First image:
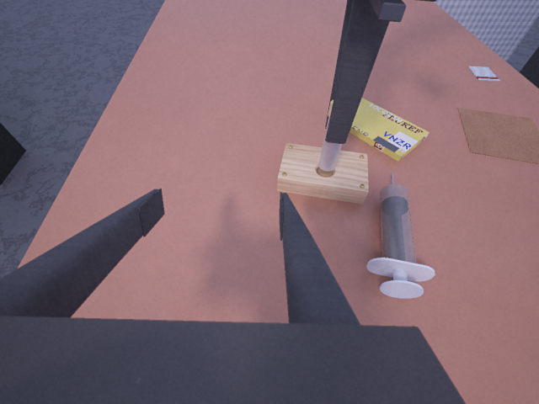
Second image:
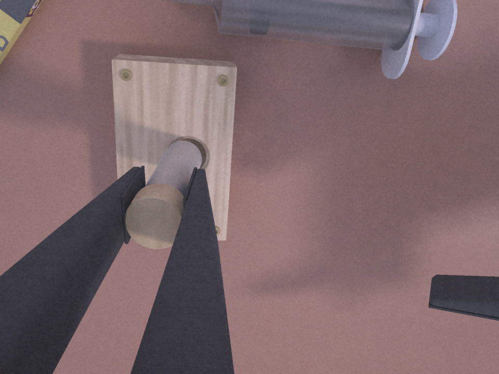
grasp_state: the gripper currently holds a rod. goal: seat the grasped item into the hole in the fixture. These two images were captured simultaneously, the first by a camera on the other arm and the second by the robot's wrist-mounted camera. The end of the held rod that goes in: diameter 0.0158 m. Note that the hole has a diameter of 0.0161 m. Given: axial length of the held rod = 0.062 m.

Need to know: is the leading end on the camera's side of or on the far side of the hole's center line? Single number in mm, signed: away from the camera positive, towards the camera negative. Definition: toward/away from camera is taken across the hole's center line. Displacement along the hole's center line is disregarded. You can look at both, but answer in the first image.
+1.7
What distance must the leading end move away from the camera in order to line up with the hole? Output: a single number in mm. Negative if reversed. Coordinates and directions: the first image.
-1.7
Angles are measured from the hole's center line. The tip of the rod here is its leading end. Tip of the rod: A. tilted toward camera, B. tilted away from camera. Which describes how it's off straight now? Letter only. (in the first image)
A
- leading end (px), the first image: (326, 166)
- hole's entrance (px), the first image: (325, 169)
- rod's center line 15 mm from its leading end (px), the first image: (329, 153)
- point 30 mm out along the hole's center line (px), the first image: (331, 145)
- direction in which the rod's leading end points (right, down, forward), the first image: [-0.04, 0.68, 0.73]
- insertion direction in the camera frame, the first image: [-0.01, 0.60, 0.80]
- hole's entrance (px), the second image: (187, 156)
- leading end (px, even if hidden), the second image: (183, 157)
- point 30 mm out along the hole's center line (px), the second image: (185, 184)
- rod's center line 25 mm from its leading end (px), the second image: (174, 179)
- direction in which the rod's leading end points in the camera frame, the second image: [0.00, -0.39, 0.92]
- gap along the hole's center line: 2.9 mm
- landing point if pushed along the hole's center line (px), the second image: (184, 155)
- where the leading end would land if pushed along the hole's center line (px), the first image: (326, 168)
